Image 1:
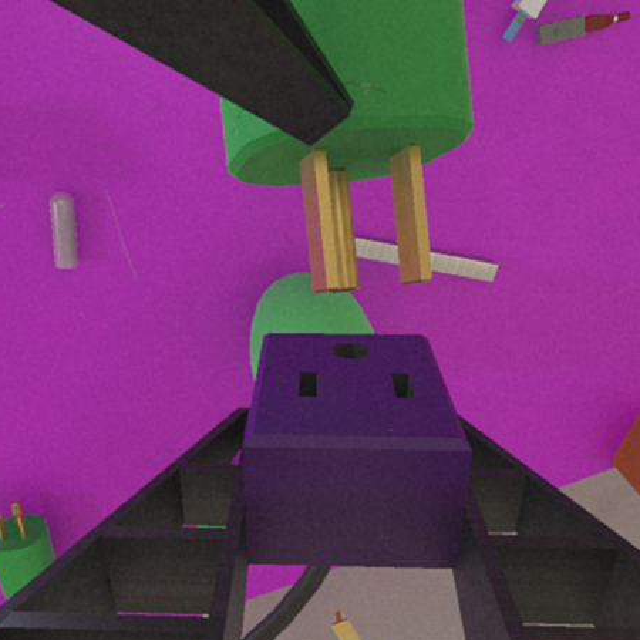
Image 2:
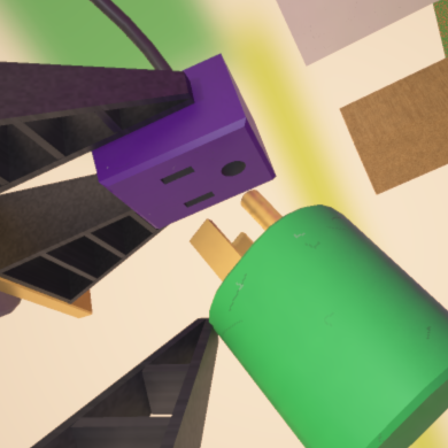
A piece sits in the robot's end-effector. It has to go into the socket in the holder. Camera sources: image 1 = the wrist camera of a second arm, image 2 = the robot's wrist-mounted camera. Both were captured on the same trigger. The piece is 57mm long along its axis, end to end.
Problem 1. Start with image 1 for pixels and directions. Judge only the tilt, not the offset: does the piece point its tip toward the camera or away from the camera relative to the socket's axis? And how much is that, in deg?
toward, 20°
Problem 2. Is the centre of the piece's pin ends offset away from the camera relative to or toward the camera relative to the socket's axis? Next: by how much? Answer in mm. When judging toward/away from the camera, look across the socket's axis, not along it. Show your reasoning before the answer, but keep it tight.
Image 1: tip at (357, 289), socket at (353, 367)
Image 2: tip at (231, 218), socket at (209, 179)
Let g be the gap along the axis, d the offset away from image 1's camera, and s the offset to the right in image 1
s ≈ 0.1 mm
In image 1 it looks 10.8 mm out along the axis: 0.9 g + 0.44 d = 10.8
In image 2 it looks 1.8 mm across the axis (right is positive): 0.99 d + 0.11 s = 1.8
Solving: g = 11.1 mm, d = 1.8 mm
=> away, 1.8 mm
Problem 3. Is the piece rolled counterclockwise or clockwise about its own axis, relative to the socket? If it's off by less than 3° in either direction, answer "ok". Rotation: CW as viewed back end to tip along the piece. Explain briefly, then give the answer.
Across its tip, its midline runs from (308, 294) to (405, 285)
Matched to the socket, that would run from (306, 295) to (409, 284)
So it's rolled about 18° counterclockwise
=> counterclockwise
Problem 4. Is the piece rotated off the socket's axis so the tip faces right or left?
right
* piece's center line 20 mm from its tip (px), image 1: (343, 143)
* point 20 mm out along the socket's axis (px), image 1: (359, 229)
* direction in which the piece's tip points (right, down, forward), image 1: [0.10, 0.99, 0.05]
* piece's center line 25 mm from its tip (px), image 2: (303, 295)
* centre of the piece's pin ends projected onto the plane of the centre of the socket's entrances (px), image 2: (217, 176)
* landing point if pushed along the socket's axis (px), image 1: (354, 362)
